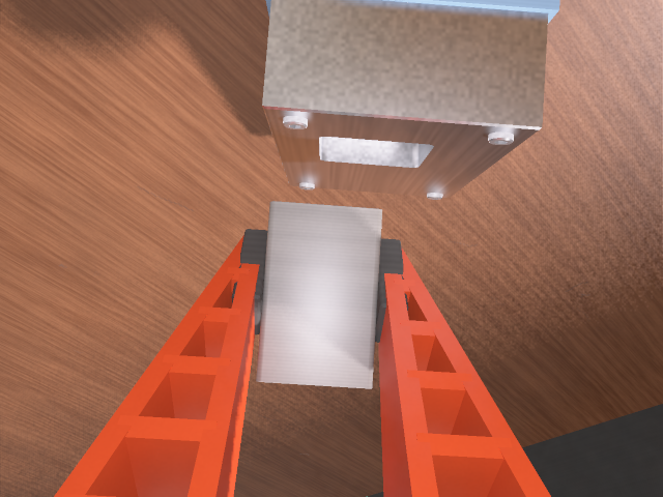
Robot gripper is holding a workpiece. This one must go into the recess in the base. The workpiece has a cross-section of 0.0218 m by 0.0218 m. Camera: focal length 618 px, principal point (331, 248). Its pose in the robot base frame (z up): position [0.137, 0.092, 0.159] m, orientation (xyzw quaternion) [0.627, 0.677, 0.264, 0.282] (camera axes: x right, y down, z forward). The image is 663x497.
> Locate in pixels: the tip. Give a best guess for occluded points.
(324, 214)

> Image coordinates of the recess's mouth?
(372, 153)

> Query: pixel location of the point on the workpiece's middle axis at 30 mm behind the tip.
(314, 359)

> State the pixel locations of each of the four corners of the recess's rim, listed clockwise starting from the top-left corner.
(319, 135), (435, 144), (418, 168), (320, 160)

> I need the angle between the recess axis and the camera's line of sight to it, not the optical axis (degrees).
77.0°

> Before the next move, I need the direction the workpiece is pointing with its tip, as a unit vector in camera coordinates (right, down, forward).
[0.07, -0.99, 0.11]

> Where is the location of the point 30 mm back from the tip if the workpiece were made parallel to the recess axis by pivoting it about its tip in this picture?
(313, 358)

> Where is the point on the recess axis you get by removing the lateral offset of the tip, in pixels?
(368, 219)

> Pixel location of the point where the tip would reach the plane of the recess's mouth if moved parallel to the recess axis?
(329, 146)

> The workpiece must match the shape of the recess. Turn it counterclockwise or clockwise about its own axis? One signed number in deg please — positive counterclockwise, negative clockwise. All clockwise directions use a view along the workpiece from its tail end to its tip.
2.0

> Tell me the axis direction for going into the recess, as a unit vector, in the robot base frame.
[-0.65, 0.00, -0.76]

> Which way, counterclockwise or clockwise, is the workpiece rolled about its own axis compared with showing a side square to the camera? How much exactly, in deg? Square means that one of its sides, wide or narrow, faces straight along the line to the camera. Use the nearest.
clockwise, 1.4°

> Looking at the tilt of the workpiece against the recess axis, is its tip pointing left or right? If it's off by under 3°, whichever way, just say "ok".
ok

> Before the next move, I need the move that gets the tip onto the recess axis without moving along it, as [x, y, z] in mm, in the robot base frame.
[2.5, 9.3, -2.1]

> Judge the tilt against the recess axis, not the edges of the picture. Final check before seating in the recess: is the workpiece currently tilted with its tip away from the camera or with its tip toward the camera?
It is tilted with its tip 2.3° away from the camera.

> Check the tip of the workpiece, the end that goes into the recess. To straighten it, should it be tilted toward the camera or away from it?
Toward the camera

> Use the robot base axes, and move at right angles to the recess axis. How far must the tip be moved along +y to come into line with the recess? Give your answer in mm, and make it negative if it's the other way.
9.3

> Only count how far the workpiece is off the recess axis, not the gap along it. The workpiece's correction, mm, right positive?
9.2 mm

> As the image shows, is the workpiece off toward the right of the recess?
No
